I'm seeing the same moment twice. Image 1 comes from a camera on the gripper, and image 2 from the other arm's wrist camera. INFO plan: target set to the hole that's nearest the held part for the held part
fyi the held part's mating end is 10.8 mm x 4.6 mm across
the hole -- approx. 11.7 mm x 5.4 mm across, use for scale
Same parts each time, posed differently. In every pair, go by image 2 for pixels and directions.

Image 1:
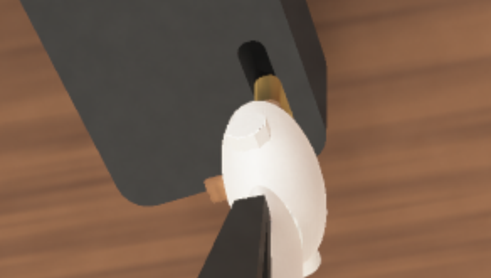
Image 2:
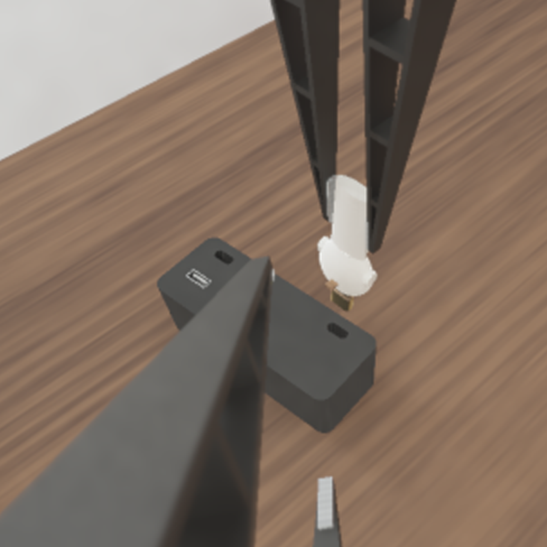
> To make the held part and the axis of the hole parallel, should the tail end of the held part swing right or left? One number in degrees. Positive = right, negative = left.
-5
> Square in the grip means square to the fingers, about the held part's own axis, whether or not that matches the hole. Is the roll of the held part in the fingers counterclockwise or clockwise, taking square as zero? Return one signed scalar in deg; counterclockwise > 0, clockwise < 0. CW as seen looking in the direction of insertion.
+4
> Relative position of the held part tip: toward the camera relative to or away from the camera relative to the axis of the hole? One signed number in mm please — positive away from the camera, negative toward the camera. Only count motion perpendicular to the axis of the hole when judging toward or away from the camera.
+3.0
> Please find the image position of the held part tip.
[341, 303]

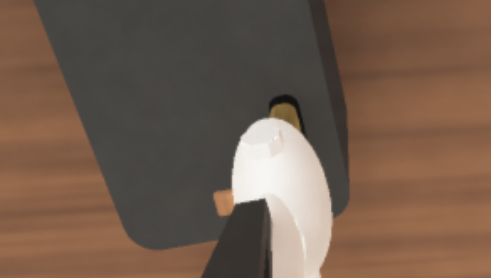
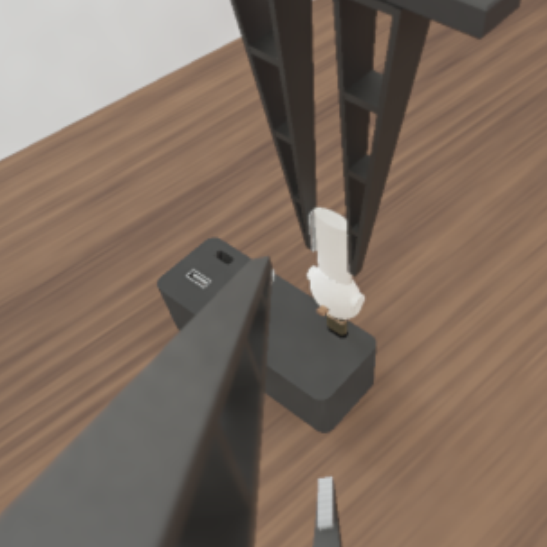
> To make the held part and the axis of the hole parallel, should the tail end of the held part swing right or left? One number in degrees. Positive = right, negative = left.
0
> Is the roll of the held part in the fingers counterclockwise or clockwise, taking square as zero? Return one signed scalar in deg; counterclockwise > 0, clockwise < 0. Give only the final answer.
0
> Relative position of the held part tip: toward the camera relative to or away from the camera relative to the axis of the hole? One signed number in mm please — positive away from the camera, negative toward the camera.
0.0
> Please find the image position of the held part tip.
[337, 327]

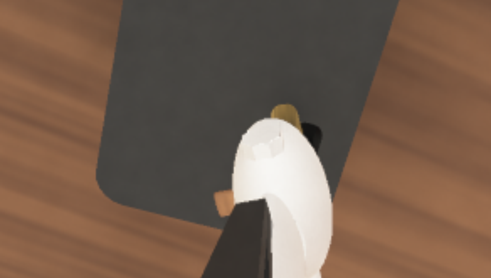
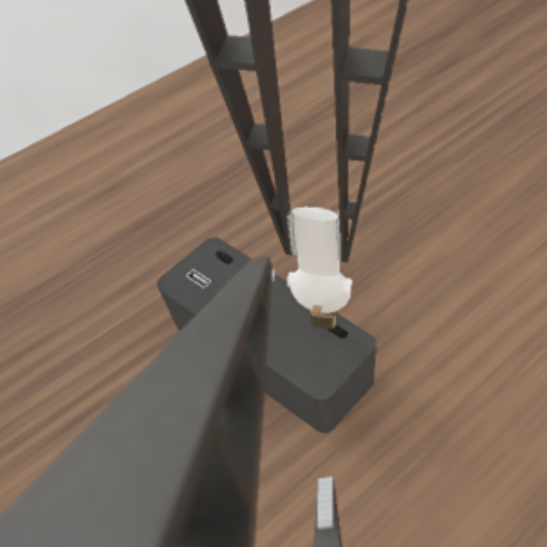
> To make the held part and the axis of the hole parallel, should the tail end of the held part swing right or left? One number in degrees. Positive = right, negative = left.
0
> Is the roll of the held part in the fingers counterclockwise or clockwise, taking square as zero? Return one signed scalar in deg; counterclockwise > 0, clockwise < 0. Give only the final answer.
0
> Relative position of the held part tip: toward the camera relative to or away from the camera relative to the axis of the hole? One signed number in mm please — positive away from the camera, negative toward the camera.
+0.8
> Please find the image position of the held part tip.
[323, 324]

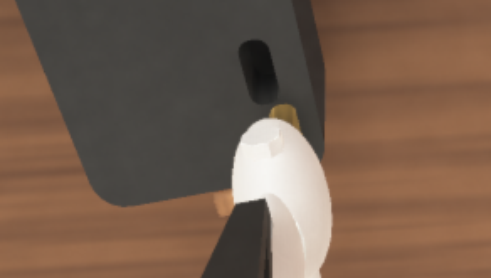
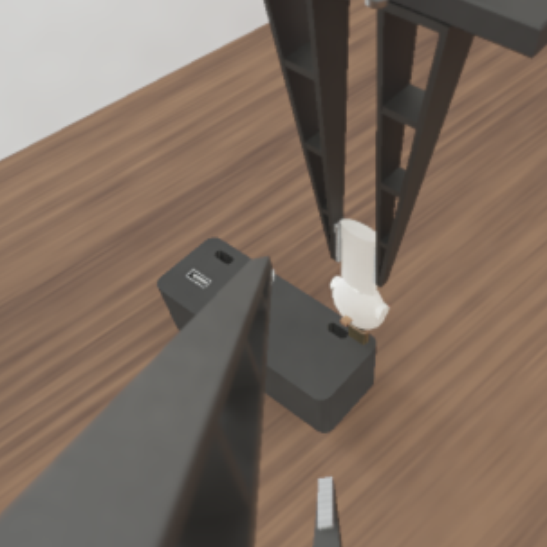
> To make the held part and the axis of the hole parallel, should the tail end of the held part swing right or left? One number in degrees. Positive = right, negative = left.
0
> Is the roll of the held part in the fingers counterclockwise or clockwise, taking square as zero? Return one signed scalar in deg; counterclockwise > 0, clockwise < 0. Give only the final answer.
0
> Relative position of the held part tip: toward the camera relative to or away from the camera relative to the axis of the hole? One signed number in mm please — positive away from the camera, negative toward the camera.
-5.0
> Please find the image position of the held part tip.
[358, 337]

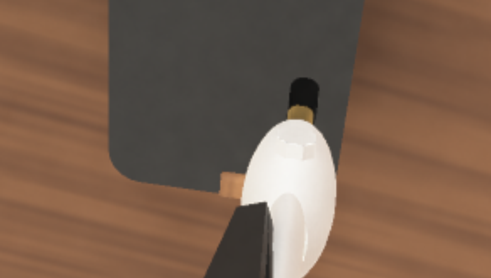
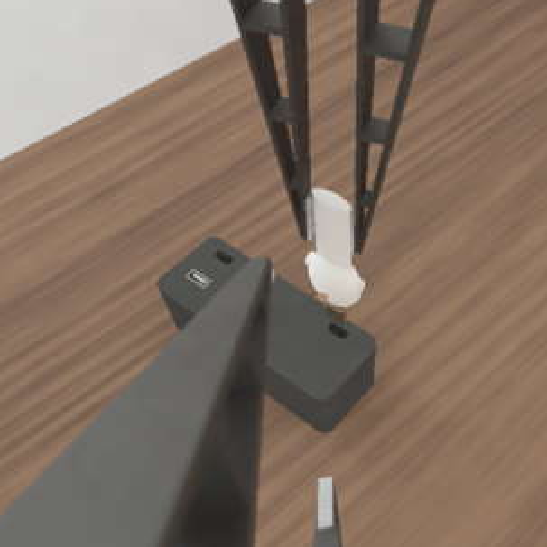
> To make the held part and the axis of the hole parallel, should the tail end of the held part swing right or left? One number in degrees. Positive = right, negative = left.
0
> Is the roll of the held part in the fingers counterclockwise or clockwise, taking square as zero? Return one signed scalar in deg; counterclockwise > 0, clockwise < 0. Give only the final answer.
-20
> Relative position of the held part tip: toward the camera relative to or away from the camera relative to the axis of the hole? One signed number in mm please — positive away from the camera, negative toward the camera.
0.0
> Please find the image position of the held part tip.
[336, 316]

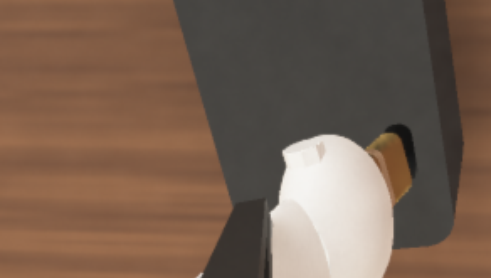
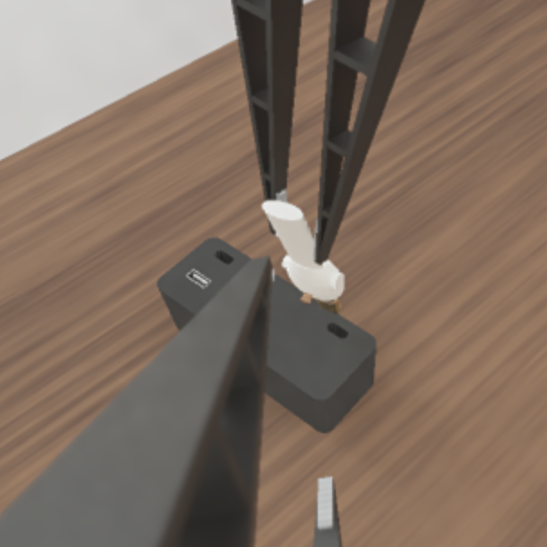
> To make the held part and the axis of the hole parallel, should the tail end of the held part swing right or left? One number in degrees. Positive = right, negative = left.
+13
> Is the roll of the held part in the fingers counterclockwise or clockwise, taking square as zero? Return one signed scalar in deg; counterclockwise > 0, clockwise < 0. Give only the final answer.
+10
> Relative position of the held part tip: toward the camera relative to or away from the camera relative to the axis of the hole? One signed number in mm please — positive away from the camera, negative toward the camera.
+3.8
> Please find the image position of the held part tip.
[330, 307]
